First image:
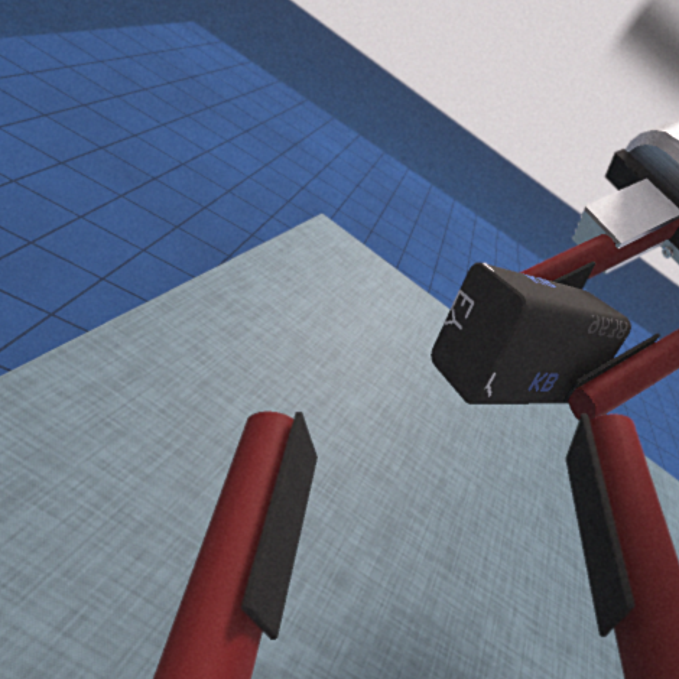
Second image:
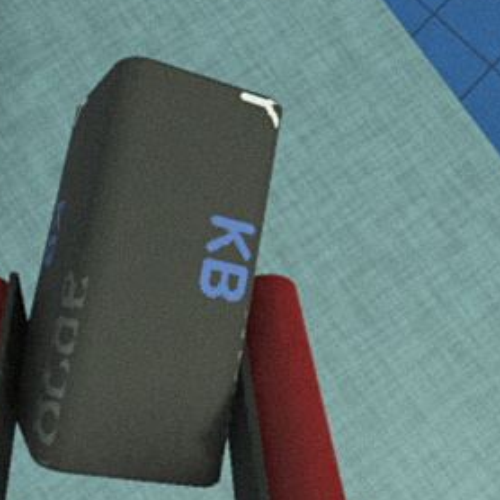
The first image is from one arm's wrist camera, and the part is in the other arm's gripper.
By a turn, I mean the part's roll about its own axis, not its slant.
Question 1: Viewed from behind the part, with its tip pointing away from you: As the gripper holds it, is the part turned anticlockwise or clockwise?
clockwise
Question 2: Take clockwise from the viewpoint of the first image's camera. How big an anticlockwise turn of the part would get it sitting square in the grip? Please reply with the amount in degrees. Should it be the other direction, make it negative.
-16.5
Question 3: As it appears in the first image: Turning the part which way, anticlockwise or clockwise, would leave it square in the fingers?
clockwise
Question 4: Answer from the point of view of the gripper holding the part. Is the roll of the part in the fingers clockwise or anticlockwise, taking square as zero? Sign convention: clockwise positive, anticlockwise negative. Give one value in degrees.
16.5
